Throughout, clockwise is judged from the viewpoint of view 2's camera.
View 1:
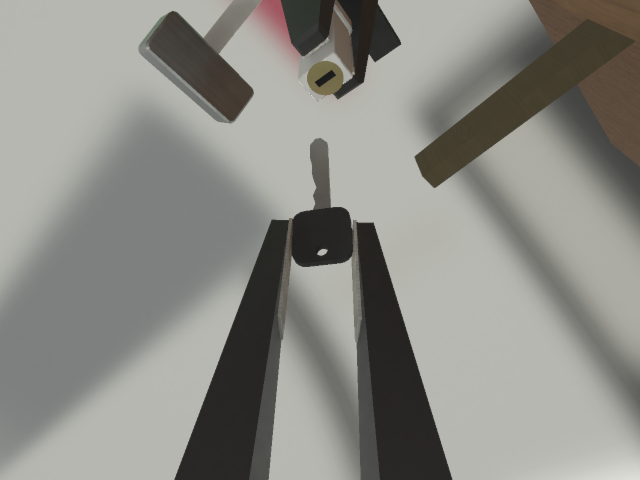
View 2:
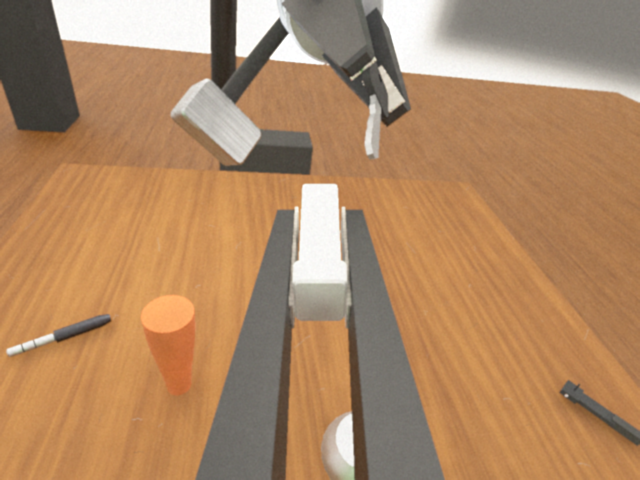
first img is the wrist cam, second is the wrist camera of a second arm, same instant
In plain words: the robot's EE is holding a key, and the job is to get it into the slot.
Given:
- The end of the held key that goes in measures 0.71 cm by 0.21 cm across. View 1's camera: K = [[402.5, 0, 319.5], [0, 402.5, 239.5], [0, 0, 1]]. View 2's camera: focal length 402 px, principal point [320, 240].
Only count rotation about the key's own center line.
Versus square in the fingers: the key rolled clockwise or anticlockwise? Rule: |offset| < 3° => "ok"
Clockwise
